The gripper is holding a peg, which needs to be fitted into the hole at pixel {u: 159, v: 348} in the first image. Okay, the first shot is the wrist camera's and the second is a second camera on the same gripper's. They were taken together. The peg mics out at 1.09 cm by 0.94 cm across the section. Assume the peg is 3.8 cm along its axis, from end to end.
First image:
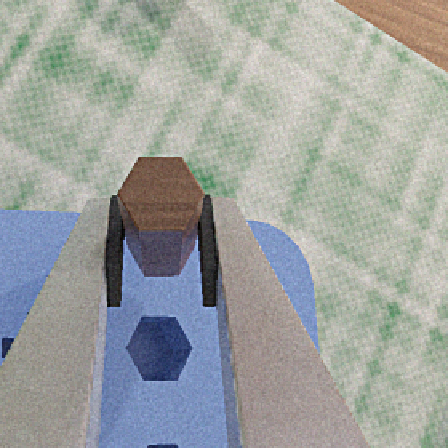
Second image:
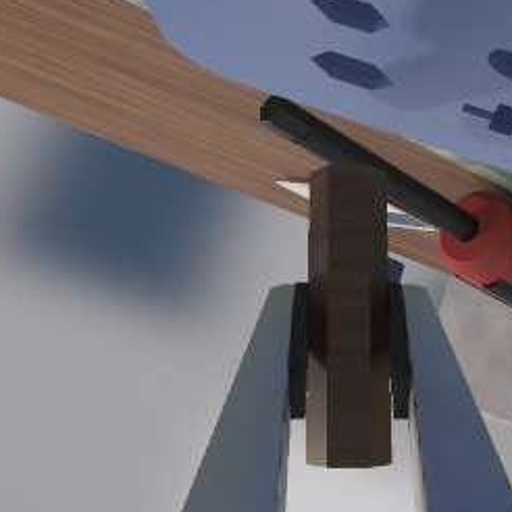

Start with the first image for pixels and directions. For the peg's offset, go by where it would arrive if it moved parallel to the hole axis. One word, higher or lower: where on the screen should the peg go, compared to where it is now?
lower
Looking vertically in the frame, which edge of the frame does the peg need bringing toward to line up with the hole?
The bottom edge
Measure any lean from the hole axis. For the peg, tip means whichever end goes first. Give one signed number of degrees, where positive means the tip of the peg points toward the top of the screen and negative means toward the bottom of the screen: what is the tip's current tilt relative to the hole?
-7
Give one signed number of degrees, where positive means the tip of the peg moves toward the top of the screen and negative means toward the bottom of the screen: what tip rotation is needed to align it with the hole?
7
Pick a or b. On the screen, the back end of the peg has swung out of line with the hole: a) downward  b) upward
b
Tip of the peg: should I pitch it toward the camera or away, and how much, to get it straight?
Toward, 18°
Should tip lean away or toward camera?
toward
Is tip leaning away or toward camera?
away
